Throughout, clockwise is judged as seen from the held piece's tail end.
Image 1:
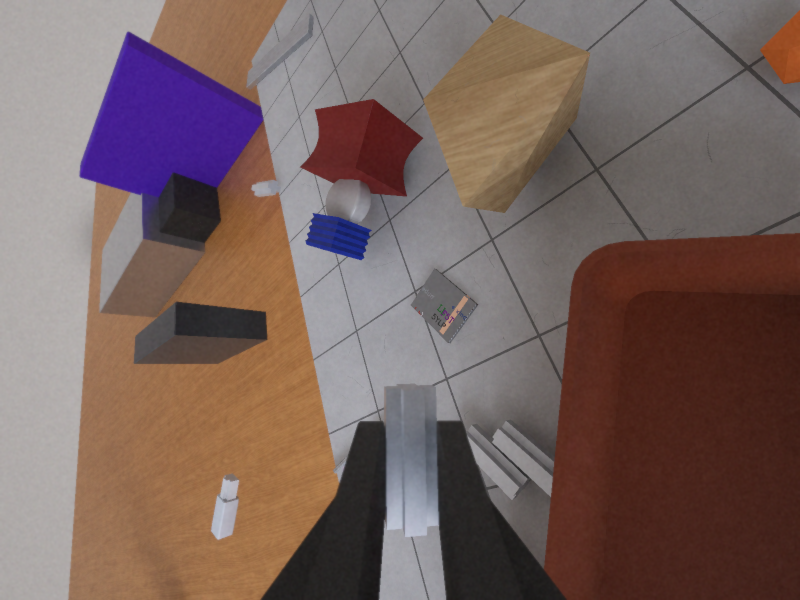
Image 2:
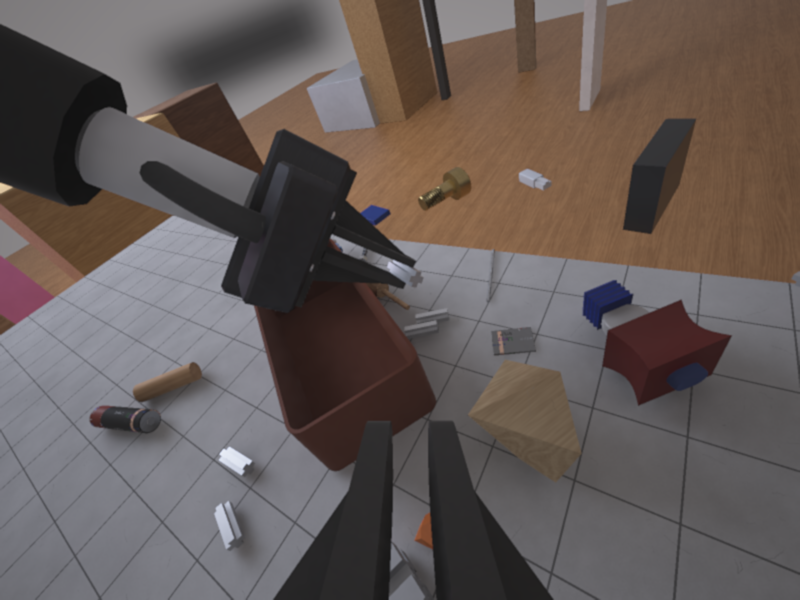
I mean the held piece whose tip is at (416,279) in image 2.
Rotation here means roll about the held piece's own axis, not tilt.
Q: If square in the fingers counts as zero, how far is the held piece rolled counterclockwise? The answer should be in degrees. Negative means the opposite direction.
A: -10
